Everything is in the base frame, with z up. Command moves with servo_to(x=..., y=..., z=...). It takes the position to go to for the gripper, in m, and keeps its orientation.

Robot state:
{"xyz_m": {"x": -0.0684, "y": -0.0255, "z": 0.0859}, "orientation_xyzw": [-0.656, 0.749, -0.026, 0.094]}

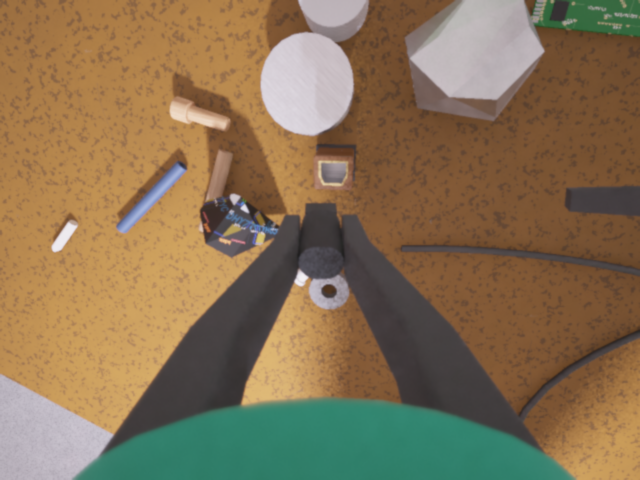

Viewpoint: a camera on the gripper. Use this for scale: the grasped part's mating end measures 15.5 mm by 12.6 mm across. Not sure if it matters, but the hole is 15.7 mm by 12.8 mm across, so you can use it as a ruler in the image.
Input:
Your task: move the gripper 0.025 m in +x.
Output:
servo_to(x=-0.0434, y=-0.0255, z=0.0859)

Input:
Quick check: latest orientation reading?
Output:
[-0.656, 0.749, -0.026, 0.094]
